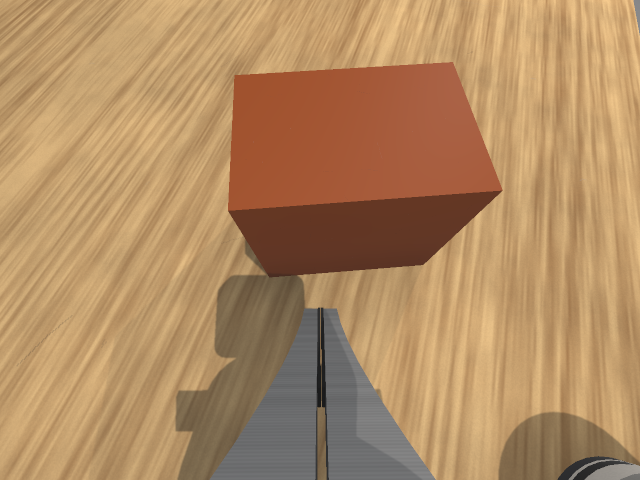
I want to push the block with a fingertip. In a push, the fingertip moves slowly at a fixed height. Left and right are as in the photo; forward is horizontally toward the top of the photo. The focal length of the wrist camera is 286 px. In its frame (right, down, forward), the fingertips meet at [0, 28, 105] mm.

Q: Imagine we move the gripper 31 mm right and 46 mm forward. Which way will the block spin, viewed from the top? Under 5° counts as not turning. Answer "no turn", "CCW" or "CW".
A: CCW
